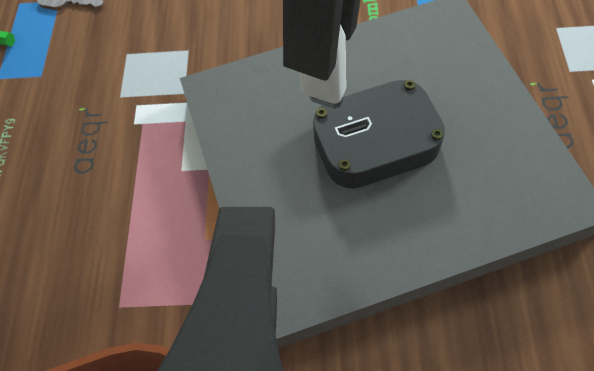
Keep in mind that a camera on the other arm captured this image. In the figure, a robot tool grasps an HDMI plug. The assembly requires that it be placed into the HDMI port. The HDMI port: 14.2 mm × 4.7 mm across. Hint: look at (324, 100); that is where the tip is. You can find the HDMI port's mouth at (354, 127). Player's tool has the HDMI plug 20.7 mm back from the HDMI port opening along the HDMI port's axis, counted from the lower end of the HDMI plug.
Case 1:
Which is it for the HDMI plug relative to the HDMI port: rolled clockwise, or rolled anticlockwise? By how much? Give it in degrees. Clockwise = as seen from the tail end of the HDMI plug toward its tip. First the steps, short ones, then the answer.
Across its tip, its midline runs from (308, 95) to (340, 106)
Matched to the HDMI port, that would run from (308, 106) to (340, 95)
So it's rolled about 43° clockwise
=> 43° clockwise
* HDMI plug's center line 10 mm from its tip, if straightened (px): (324, 85)
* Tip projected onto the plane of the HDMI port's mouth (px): (325, 129)
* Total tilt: 6°
